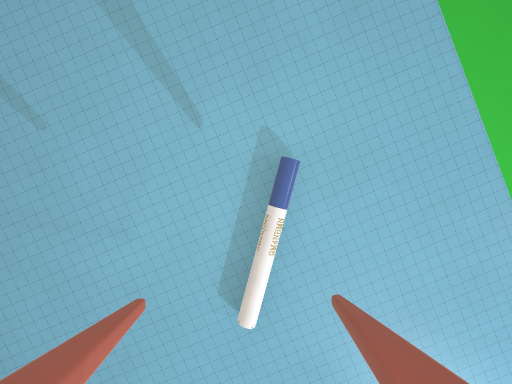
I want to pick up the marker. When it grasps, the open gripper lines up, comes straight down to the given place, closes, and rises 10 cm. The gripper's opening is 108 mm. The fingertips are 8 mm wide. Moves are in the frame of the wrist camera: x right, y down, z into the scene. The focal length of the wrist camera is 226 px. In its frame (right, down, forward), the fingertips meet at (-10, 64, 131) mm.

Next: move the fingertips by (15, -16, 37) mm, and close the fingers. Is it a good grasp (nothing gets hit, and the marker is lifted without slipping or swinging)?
No.
